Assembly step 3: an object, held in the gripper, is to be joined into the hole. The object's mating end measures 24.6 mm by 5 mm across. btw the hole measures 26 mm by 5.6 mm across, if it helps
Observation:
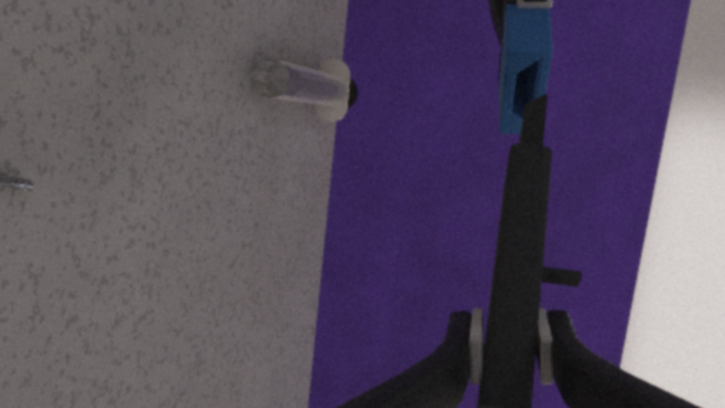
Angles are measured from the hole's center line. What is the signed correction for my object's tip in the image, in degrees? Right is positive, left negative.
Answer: -7°

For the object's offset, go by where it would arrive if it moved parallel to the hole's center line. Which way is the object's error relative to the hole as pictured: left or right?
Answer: Right

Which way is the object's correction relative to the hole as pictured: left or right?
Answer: Left

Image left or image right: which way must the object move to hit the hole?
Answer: Image left

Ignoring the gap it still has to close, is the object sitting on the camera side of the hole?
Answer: Yes

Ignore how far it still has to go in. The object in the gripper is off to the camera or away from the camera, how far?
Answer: To the camera, 6.2 mm.
